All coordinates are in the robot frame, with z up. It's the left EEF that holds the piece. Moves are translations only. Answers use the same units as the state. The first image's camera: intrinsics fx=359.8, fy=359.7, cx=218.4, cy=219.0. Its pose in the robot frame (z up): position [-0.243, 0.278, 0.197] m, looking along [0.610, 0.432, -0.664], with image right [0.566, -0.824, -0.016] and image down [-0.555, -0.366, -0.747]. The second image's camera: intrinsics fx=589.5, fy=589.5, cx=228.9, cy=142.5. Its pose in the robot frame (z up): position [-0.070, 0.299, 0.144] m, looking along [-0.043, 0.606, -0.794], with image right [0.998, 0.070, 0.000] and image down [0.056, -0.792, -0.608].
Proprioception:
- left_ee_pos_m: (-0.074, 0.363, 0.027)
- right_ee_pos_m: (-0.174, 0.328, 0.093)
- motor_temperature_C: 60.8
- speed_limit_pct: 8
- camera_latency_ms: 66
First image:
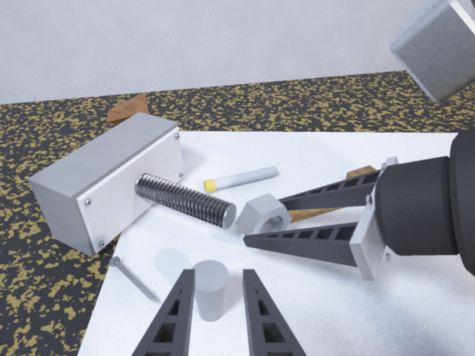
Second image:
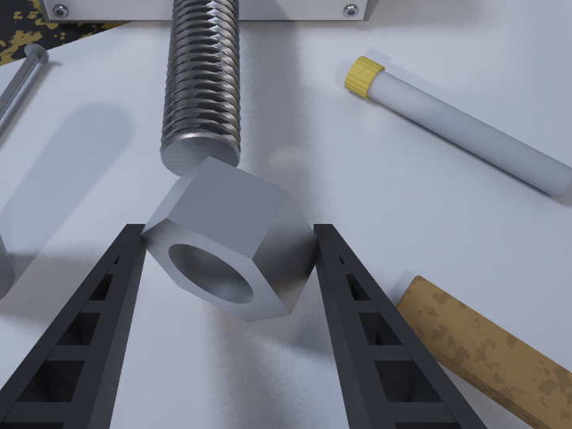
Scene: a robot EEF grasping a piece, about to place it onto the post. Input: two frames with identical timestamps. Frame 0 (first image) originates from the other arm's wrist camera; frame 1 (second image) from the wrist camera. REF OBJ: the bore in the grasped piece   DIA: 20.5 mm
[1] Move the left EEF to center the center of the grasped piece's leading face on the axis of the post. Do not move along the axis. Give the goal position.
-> (-0.085, 0.362, 0.027)
